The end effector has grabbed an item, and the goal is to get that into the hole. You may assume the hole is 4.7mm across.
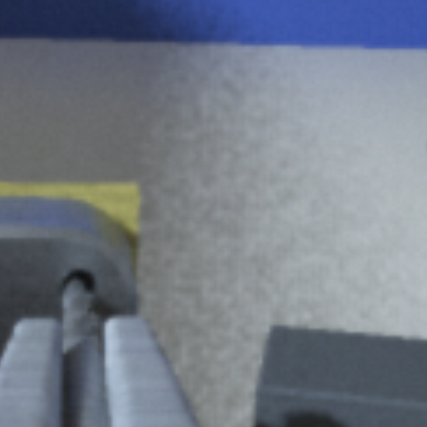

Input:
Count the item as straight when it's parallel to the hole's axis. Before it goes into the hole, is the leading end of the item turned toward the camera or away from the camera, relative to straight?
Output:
away

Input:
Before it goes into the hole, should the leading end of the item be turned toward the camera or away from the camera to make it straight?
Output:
toward
